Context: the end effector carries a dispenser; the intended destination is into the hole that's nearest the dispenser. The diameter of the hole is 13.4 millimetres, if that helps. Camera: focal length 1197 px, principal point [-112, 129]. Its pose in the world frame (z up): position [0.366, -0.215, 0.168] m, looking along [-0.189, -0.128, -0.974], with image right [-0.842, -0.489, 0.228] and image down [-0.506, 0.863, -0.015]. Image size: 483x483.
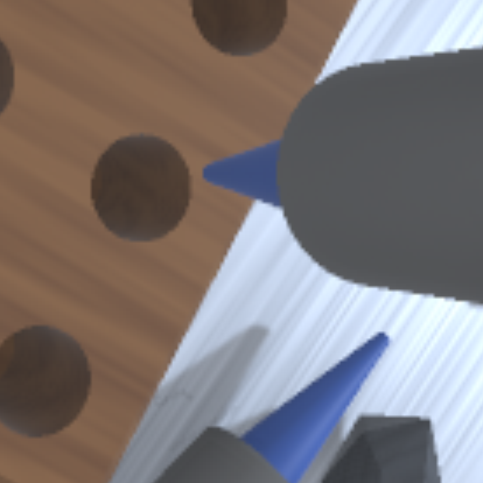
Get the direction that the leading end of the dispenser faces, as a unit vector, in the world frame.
[-0.02, 0.01, -1.00]

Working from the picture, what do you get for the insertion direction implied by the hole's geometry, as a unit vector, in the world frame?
[0.00, 0.00, -1.00]

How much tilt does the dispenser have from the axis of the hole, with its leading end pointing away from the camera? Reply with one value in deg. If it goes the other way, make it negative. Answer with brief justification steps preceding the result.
If it were straight, the dispenser would be seen about 28° from end-on
It's seen about 28° from end-on
Its tail end leans 28 - 28 = 0°
Answer: 0

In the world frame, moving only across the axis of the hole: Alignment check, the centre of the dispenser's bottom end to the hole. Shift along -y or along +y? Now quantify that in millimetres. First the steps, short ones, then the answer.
Move down in the image ≈ 2.2 mm, along [-0.45, 0.89, 0.00]
Move farther from the camera ≈ 1.3 mm, along [-0.89, -0.45, 0.00]
y: 2.2 × 0.89 + 1.3 × -0.45 = 1.4 mm
Answer: 1.4 mm +y

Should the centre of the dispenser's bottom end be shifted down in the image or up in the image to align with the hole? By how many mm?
2.2 mm down

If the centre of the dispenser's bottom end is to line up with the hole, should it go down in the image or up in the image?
down

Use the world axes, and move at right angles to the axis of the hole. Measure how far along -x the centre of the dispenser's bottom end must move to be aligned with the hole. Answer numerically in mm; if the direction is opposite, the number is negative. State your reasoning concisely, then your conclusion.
Move down in the image ≈ 2.2 mm, along [-0.45, 0.89, 0.00]
Move farther from the camera ≈ 1.3 mm, along [-0.89, -0.45, 0.00]
x: 2.2 × -0.45 + 1.3 × -0.89 = -2.1 mm
Answer: 2.1

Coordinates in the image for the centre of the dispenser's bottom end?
[211, 173]

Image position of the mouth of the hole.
[141, 188]

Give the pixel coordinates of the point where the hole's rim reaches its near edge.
[91, 185]

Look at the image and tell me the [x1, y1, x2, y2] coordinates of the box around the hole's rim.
[91, 134, 190, 241]

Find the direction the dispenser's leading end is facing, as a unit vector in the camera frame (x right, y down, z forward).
[-0.22, 0.03, 0.98]

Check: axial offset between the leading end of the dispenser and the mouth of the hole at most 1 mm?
no

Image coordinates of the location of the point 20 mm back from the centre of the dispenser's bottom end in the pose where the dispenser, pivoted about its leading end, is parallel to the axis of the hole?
[319, 177]

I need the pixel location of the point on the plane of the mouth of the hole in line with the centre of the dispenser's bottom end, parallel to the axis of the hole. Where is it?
[132, 169]

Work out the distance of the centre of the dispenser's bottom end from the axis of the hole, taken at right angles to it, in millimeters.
2.5
